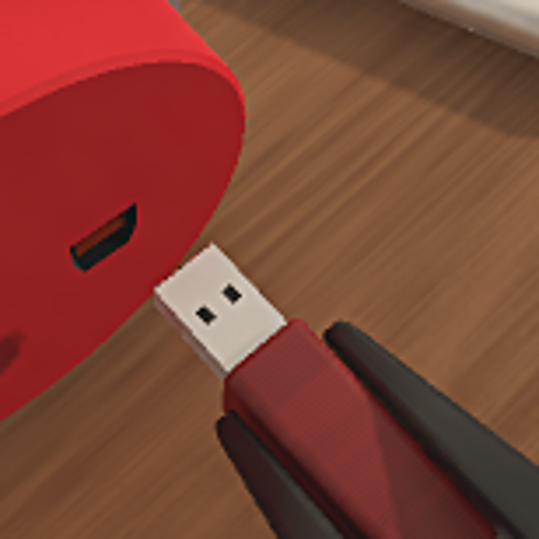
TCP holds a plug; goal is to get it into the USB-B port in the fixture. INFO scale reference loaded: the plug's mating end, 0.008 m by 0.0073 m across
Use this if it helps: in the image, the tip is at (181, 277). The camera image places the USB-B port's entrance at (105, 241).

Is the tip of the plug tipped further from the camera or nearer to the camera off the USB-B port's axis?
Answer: Nearer

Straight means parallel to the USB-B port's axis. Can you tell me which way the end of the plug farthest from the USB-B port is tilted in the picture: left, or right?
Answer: Right

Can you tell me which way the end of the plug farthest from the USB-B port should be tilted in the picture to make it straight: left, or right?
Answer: Left

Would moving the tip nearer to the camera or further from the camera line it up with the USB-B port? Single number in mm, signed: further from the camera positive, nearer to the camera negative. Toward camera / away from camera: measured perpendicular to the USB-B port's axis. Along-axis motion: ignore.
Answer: 1.4

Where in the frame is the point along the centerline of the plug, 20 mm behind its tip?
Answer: (311, 420)

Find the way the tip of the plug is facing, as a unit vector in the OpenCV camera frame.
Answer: [-0.65, -0.67, 0.35]

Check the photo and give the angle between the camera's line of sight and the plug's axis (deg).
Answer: 74.4

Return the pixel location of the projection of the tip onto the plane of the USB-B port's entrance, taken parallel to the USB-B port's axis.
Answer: (128, 214)
